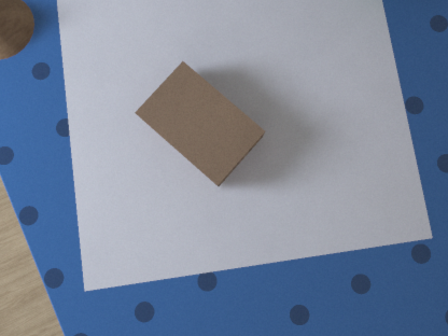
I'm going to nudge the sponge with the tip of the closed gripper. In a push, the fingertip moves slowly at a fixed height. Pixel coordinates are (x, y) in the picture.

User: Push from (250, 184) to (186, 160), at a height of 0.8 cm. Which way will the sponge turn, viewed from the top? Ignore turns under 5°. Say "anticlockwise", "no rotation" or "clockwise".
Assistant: clockwise
